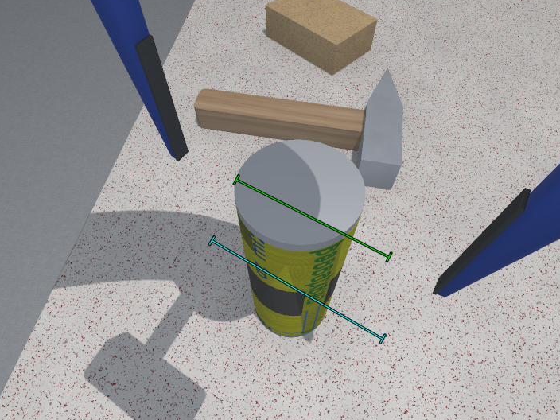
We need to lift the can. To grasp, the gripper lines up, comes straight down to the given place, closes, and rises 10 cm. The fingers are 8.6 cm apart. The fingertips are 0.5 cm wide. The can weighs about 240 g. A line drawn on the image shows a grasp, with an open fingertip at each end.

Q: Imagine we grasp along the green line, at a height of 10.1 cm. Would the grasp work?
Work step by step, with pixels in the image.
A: Open fingertips: (236, 179) and (389, 257)
Way in: clear.
The fingers overlap it by 3.3 cm from their tips.
Width at the pads: 5.0 cm
Once gripped, the pads press on it about 15° from head-on.
Weight: about 240 g
Center of mass: (294, 260), 0.9 cm horizontally from the middle of where it's gripped
The pads can hold that.
Answer: Yes
